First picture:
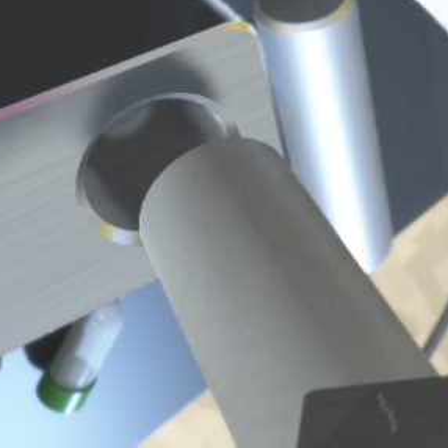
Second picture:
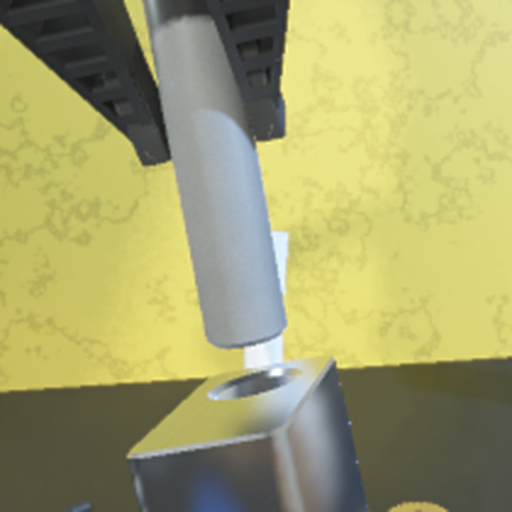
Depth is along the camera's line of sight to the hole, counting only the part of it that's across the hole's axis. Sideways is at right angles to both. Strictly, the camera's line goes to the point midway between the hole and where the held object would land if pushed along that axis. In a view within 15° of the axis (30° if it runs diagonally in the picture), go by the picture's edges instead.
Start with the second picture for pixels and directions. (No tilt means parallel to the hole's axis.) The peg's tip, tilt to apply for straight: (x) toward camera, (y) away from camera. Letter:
x

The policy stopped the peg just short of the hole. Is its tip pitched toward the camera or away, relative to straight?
Its tip is pitched away from the camera.

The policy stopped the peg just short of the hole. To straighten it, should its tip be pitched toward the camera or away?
Its tip should be pitched toward the camera.

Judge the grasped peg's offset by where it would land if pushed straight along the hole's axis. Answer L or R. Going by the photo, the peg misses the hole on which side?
R

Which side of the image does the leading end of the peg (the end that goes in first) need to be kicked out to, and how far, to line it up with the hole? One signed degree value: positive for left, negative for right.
-2°

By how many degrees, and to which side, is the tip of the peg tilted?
2° to the left

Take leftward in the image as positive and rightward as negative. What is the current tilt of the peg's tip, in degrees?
2°

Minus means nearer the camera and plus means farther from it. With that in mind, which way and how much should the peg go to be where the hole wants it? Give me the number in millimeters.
-3.7 mm
